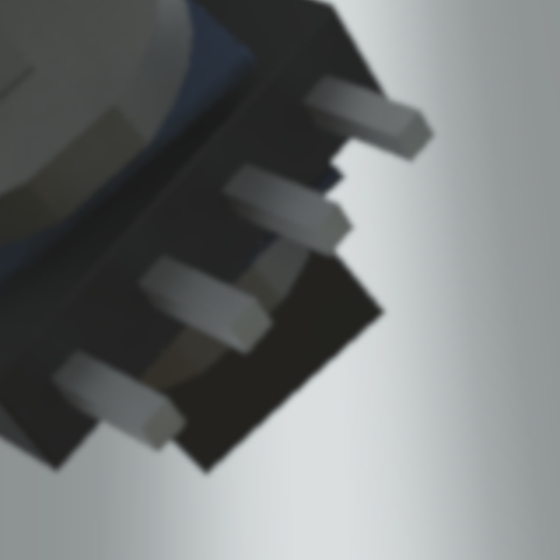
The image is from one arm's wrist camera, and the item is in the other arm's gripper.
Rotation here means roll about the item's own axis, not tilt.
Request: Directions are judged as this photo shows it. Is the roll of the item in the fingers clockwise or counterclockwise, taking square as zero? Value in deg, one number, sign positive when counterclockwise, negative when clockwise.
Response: -5.1

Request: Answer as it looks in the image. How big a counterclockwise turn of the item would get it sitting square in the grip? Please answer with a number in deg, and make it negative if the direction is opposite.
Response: 5.1

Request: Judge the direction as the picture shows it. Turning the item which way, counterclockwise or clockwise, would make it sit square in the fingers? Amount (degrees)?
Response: 5.1° counterclockwise

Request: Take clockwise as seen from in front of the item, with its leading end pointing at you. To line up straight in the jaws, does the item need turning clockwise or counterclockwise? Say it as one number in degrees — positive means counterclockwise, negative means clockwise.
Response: 5.1
